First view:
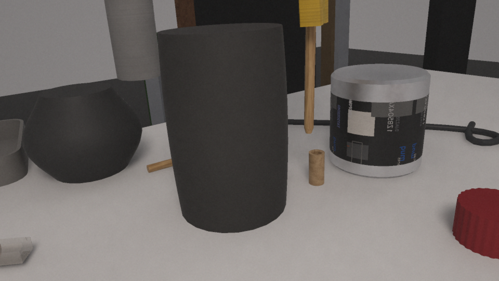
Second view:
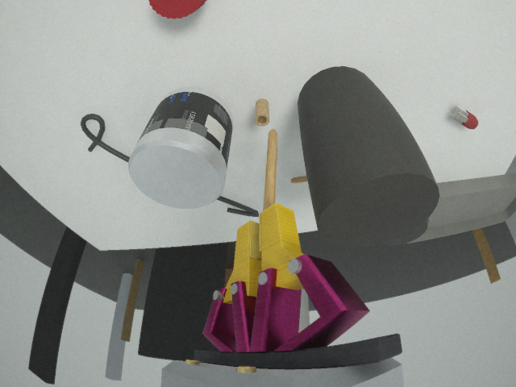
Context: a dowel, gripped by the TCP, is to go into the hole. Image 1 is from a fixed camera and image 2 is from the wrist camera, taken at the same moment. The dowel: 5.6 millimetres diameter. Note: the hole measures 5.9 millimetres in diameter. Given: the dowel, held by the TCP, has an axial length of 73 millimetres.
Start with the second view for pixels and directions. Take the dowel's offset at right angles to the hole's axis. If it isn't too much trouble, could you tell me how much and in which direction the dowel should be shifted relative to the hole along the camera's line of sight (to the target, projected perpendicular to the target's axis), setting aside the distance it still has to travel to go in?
2.2 mm away from the camera
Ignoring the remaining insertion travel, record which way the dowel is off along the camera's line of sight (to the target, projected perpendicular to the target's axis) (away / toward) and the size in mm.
Toward, 2.2 mm
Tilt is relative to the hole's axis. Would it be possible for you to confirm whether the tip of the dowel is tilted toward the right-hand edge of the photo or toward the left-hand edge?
It is tilted toward the right-hand edge.
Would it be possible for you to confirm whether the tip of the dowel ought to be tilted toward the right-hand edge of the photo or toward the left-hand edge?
It ought to be tilted toward the left-hand edge.
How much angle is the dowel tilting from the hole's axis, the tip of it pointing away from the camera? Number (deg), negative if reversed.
-4
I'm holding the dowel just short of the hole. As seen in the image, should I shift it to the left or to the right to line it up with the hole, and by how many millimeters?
To the left, 6.8 mm
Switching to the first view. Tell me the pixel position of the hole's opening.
(316, 152)
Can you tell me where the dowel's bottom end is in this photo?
(308, 133)
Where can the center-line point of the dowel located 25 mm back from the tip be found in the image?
(309, 90)
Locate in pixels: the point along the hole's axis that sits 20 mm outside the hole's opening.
(316, 121)
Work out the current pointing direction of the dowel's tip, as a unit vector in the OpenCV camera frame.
[0.02, 0.96, 0.26]
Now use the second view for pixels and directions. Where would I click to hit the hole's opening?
(262, 120)
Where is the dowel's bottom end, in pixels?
(273, 130)
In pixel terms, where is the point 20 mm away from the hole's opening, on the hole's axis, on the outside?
(261, 139)
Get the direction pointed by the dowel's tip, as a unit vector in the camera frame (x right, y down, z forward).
[0.06, -0.81, 0.59]
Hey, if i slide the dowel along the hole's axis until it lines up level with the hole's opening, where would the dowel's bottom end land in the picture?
(272, 117)
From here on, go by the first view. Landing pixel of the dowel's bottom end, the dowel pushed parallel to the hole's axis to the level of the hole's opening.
(308, 155)
